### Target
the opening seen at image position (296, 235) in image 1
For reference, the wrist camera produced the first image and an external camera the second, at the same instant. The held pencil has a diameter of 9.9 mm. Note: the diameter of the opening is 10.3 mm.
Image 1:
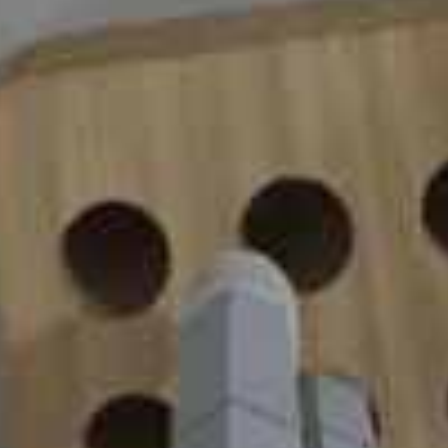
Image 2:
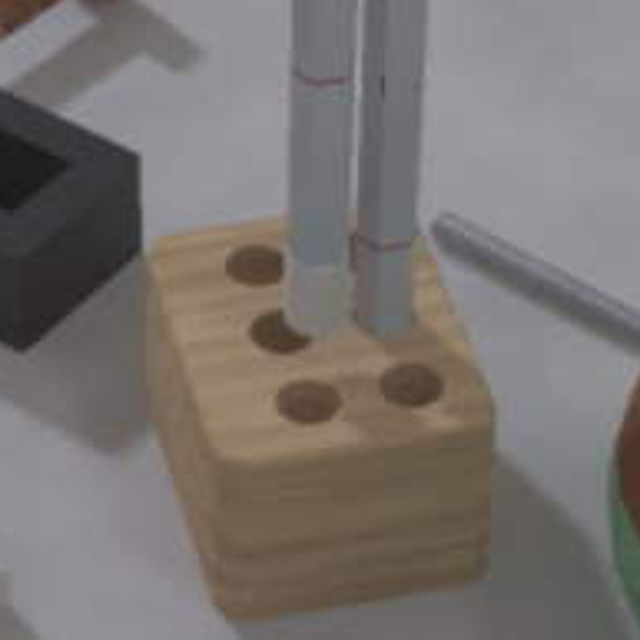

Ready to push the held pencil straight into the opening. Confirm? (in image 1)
No. Shift the held pencil 5 mm right and 5 mm up in the image. Then push it straight in.
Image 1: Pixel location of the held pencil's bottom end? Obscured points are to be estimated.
(237,307)
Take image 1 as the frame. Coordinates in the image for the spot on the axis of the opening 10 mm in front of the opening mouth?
(299,259)
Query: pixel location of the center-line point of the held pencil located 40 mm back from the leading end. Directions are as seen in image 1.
(238,434)
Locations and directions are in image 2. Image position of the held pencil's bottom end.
(316,320)
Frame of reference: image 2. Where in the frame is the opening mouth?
(281,332)
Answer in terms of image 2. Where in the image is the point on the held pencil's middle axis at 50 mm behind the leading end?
(323,65)
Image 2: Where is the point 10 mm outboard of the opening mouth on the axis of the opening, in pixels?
(282,284)
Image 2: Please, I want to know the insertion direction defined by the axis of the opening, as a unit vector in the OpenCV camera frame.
[0.01, 0.80, 0.61]
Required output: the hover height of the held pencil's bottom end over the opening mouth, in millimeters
7 mm
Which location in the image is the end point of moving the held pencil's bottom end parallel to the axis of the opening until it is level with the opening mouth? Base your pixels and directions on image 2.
(315,352)
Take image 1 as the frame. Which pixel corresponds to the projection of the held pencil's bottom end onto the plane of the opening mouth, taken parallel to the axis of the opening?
(237,289)
